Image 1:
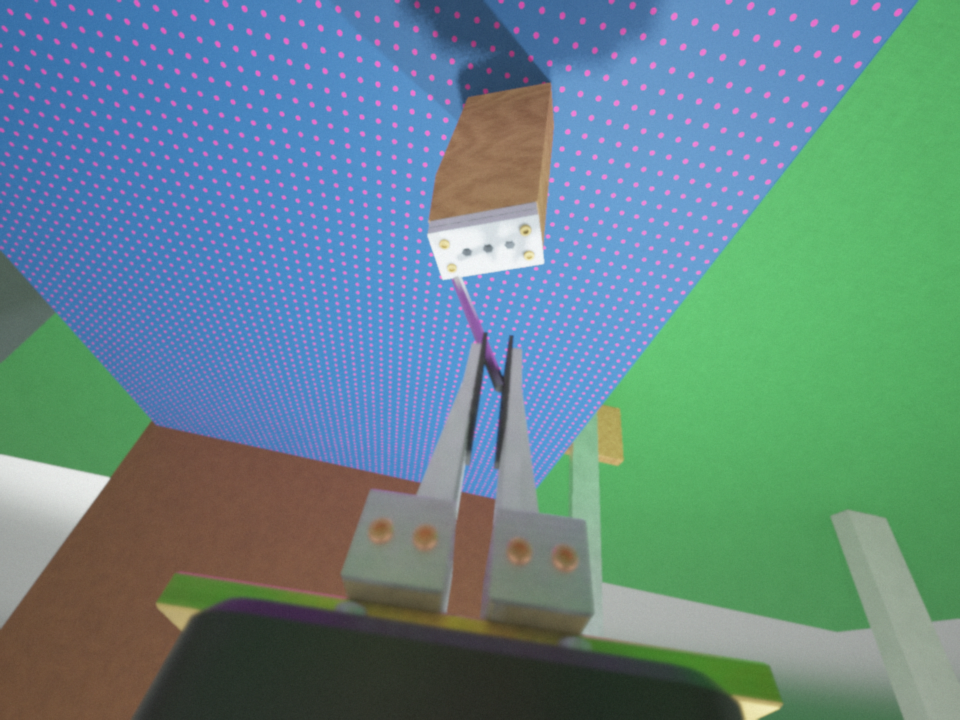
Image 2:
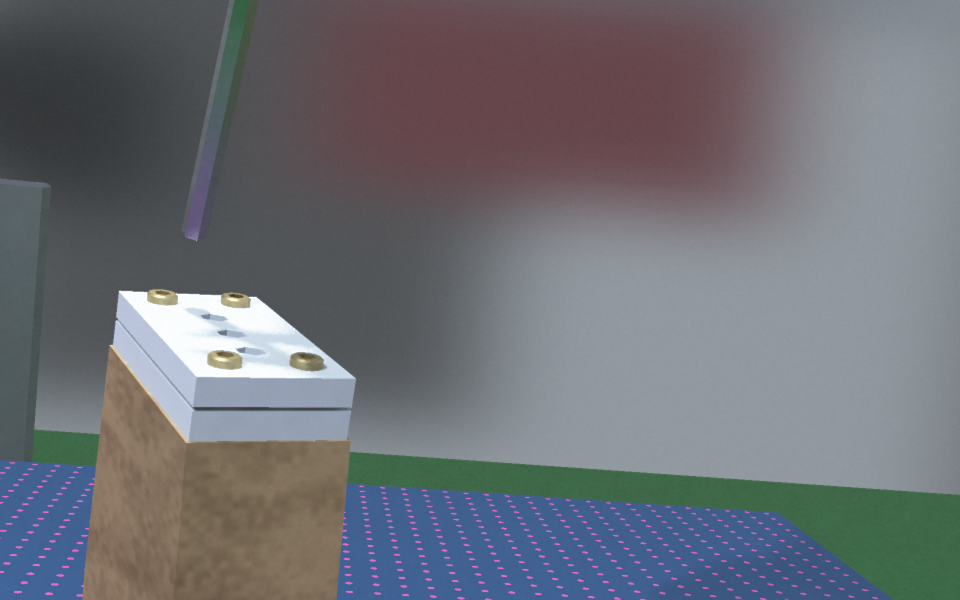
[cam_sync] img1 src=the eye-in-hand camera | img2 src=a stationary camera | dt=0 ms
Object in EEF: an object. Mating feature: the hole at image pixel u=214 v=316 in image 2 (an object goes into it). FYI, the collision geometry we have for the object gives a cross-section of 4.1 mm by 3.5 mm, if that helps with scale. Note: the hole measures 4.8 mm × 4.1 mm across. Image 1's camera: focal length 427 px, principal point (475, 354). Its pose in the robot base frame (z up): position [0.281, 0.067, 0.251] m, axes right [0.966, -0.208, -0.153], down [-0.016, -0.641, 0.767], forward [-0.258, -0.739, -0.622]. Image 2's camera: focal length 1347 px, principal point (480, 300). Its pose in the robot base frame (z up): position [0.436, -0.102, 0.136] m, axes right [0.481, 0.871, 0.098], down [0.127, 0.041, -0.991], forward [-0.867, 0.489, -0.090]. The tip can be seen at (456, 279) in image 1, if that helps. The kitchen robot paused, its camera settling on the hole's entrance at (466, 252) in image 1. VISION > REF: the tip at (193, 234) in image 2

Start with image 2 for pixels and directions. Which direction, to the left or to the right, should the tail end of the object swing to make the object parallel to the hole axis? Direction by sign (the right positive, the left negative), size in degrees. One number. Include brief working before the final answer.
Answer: Tip at (193, 234)
30 mm back along its center line: (232, 56)
If it were straight, that would be at (217, 42)
The difference has a component of 16.5 px to the right
At about 6.87 px/mm, that's 16.5 / 6.87 = 2.4 mm
Its tail end leans asin(2.4 / 30) = 5° that way, so its tip points to the left
Answer: -5
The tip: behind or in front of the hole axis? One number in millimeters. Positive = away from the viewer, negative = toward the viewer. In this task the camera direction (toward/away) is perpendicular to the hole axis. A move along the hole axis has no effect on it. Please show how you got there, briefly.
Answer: Image 2: tip at (193, 234), hole at (214, 316)
Image 1: tip at (456, 279), hole at (466, 252)
Let g be the gap along the axis, d the offset away from image 2's camera, and s the offset to the right in image 2
s ≈ -4.8 mm
In image 2 it looks 12.3 mm out along the axis: 0.97 g + 0.25 d = 12.3
In image 1 it looks -3.6 mm across the axis (right is positive): -1.0 d + 0.05 s = -3.6
Solving: g = 11.8 mm, d = 3.4 mm
Answer: 3.4
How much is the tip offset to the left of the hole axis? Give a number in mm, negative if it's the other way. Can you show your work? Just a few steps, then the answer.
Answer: Tip at (193, 234), hole at (214, 316)
Gap along the axis ≈ 11.8 mm
Pushed straight in, it lands at (184, 307)
Its miss has a component of 30.9 px to the left
Scale that way ≈ 6.49 px/mm
Offset = 30.9 / 6.49 = 4.8 mm
Answer: 4.8
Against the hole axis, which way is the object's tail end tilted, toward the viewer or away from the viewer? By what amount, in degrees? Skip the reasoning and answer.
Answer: 16 deg toward
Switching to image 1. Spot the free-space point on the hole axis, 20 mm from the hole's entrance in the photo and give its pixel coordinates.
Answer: (465, 283)
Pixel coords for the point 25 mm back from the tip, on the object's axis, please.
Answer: (472, 319)
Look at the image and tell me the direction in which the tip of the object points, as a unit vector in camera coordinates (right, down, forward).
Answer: [-0.27, -0.70, 0.67]
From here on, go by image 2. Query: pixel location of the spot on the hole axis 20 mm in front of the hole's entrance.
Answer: (231, 191)
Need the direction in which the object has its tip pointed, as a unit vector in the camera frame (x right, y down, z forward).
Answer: [-0.28, 0.85, 0.45]
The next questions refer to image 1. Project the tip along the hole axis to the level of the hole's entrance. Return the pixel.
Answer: (457, 260)
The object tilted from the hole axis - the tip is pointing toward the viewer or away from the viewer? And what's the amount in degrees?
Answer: 4 deg away
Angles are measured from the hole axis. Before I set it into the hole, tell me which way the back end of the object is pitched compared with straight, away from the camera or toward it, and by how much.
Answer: Toward the camera by 4°
